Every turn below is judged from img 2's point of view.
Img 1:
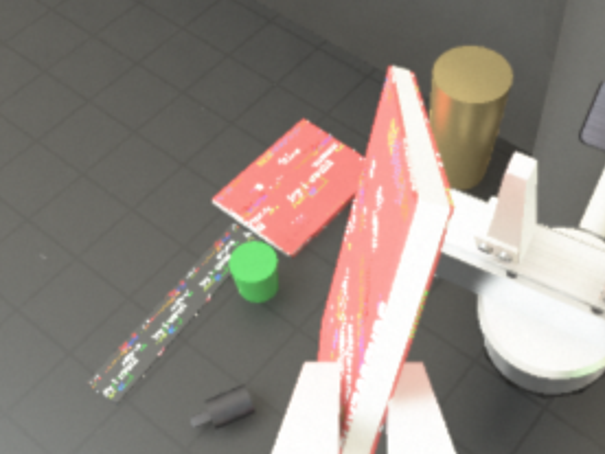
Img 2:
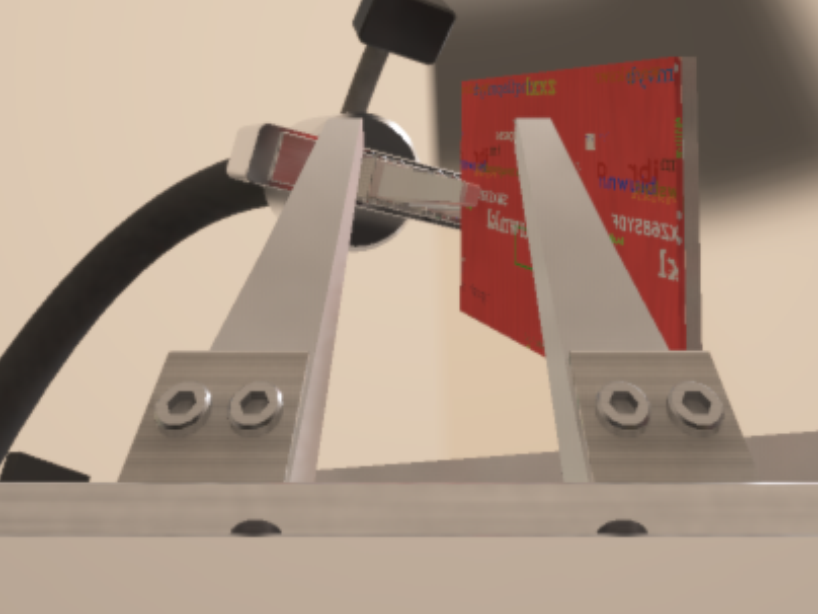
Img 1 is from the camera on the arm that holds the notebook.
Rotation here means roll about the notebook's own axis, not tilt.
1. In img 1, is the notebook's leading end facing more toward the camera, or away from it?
away

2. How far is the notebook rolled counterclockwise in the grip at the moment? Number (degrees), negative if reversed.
+14

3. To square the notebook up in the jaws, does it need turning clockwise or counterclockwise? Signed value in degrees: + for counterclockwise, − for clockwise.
-14
